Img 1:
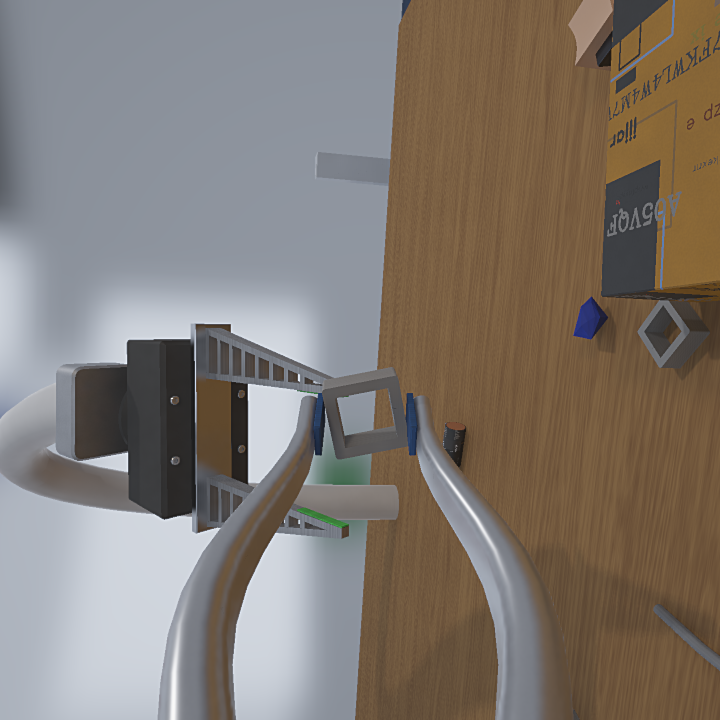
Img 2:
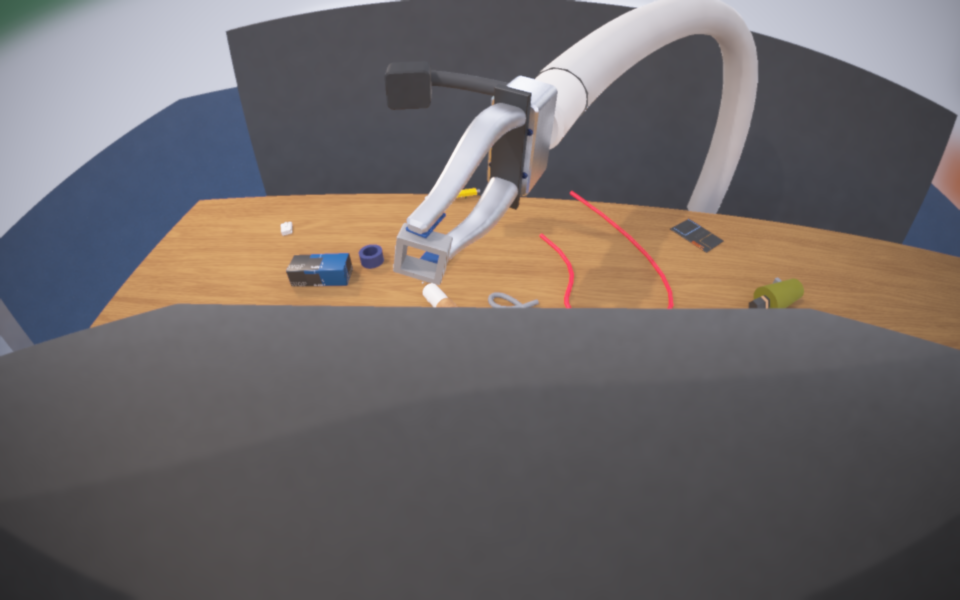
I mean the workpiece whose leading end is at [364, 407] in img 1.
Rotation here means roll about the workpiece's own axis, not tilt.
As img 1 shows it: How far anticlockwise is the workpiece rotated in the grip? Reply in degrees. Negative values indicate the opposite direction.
11
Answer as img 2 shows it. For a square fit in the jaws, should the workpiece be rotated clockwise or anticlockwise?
anticlockwise
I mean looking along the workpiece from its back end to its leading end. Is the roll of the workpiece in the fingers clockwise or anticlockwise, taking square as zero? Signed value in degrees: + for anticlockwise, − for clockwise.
11
